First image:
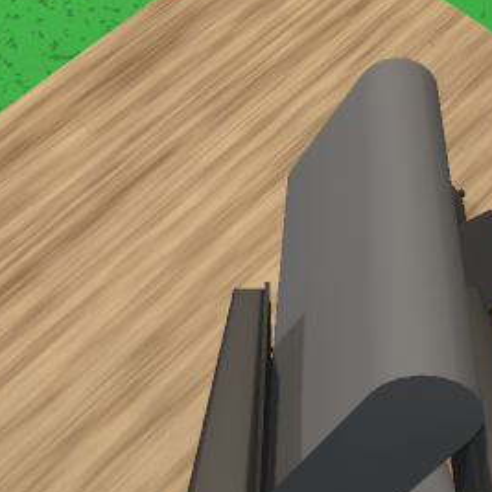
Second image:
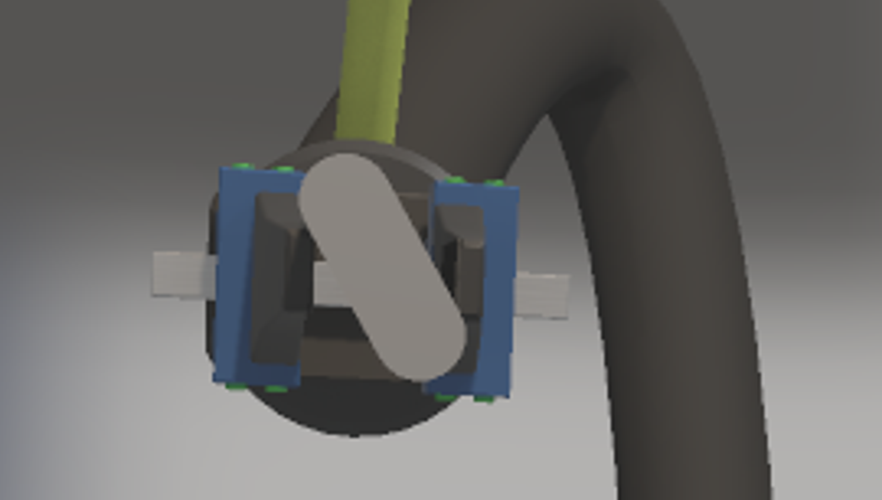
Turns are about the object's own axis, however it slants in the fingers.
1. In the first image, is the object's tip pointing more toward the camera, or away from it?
away
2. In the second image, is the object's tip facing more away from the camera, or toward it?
toward
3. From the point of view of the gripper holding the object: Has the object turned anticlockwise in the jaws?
no
